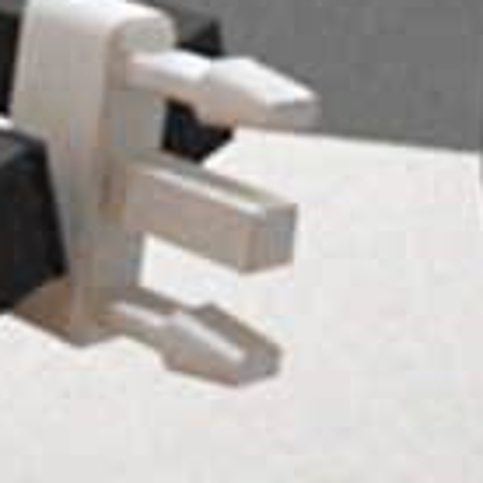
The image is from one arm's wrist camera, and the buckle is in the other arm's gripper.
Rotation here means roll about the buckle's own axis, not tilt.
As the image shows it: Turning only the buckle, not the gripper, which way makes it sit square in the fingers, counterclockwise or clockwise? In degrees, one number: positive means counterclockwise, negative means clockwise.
23

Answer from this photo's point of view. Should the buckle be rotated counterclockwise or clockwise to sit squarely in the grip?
counterclockwise

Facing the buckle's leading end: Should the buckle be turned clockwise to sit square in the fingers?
no

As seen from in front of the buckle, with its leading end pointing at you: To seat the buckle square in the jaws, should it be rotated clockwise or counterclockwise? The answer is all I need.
counterclockwise
